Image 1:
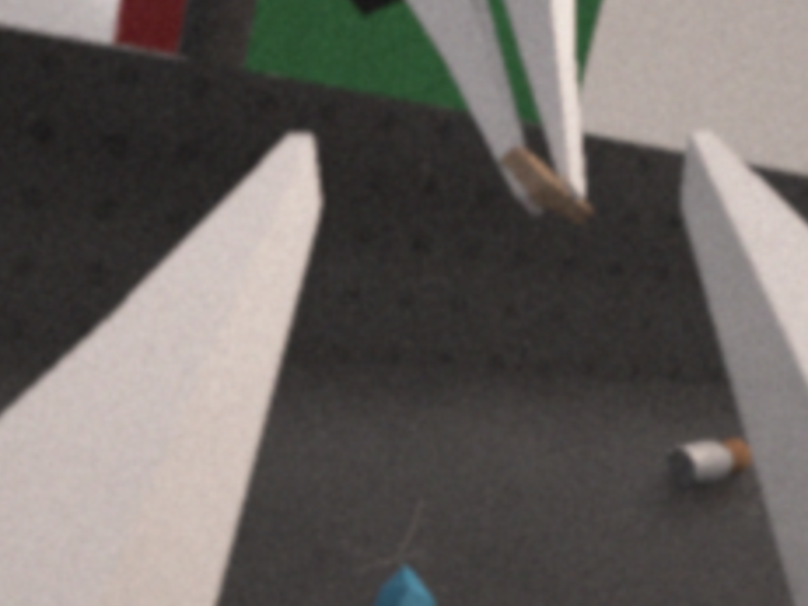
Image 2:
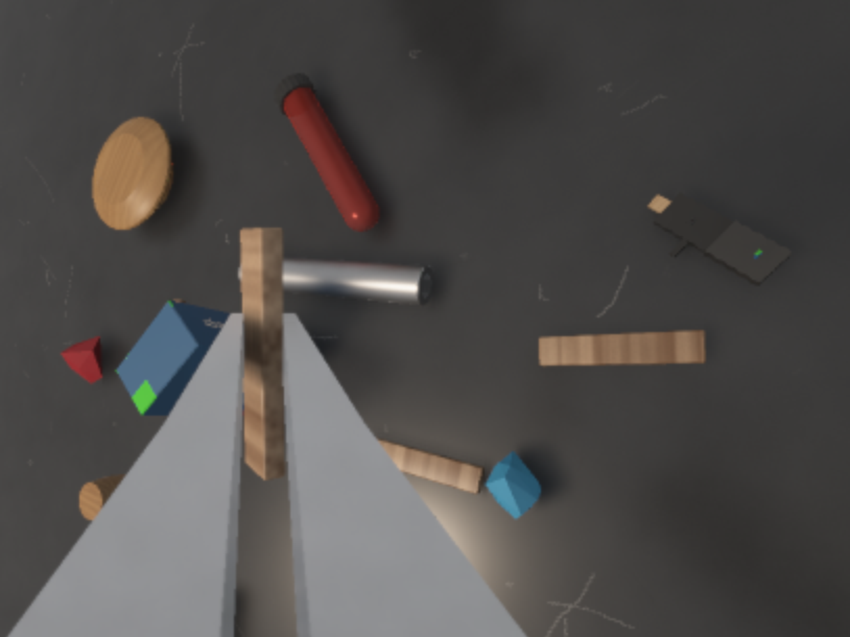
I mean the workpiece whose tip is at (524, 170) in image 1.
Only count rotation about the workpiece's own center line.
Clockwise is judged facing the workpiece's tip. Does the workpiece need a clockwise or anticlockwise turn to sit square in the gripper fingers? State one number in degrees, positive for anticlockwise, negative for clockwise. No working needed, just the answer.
-23
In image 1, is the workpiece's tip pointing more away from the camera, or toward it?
Toward
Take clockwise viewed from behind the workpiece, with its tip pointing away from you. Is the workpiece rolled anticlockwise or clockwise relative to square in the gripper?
Clockwise
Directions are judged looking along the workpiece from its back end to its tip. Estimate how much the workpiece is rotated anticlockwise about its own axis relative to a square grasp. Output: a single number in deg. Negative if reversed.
-23
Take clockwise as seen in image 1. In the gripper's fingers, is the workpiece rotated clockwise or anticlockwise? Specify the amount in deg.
Anticlockwise, 23 degrees
